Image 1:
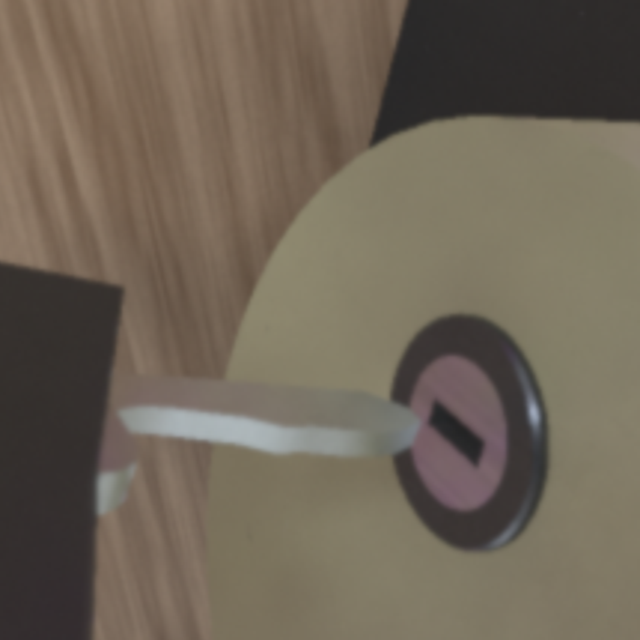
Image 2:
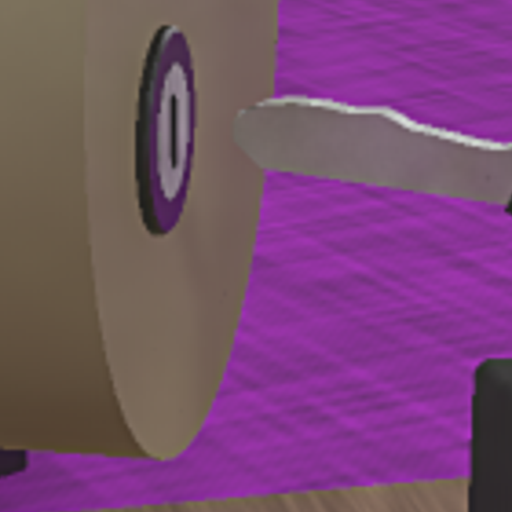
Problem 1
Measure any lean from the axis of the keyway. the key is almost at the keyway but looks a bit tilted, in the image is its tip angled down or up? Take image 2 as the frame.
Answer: its tip is angled up.
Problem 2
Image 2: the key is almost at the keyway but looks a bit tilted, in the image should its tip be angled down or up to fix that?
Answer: its tip should be angled down.
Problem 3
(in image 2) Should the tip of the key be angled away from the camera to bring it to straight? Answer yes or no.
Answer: no
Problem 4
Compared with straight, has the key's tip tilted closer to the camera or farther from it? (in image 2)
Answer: Farther from the camera.
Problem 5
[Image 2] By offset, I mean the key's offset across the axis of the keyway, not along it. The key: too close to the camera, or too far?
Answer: Too close
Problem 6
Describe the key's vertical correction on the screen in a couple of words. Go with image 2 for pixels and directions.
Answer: Move it down
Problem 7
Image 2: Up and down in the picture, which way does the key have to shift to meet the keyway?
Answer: Down
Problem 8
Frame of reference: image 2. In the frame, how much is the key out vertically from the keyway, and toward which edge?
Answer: 0.9 mm, toward the top edge
